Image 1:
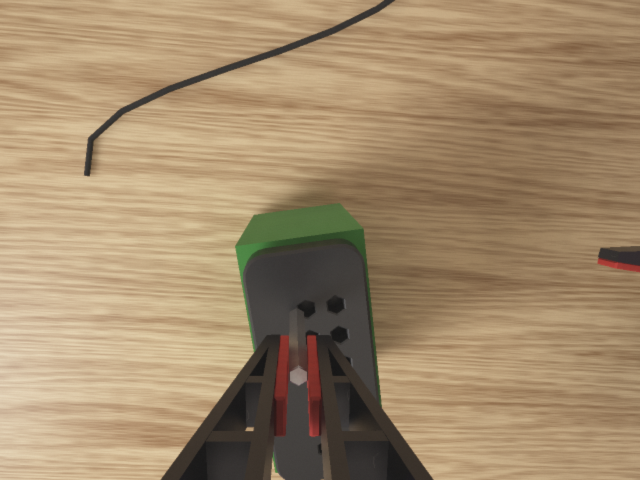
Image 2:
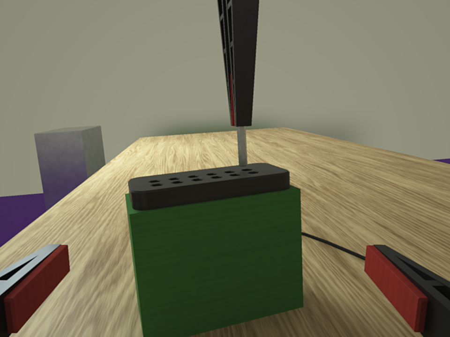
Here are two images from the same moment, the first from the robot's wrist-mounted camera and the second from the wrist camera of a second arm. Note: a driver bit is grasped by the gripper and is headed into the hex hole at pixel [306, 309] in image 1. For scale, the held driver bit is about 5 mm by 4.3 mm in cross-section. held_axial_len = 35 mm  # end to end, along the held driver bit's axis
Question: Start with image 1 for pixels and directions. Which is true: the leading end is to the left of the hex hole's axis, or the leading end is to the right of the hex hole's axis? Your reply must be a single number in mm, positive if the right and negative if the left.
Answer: -3
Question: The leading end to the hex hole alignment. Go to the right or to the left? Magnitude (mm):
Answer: 3 mm right
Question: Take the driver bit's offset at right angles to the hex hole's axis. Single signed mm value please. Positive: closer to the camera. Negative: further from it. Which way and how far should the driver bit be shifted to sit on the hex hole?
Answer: 1
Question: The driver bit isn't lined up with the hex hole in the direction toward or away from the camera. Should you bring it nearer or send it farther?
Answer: Nearer
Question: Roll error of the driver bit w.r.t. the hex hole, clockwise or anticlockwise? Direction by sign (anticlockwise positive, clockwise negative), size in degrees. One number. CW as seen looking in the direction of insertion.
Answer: -8
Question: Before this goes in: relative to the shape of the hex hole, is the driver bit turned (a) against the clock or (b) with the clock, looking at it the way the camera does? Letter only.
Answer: b
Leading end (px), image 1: (296, 315)
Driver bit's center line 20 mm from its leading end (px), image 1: (297, 345)
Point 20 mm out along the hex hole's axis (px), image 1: (309, 338)
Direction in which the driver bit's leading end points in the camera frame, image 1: [-0.03, -0.23, 0.97]
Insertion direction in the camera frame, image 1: [-0.03, -0.23, 0.97]
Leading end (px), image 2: (243, 165)
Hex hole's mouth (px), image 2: (246, 169)
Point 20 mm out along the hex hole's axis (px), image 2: (244, 133)
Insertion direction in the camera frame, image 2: [0.06, 0.98, 0.18]
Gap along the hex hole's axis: 2 mm
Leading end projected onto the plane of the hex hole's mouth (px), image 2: (243, 169)
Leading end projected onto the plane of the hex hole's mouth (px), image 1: (296, 312)
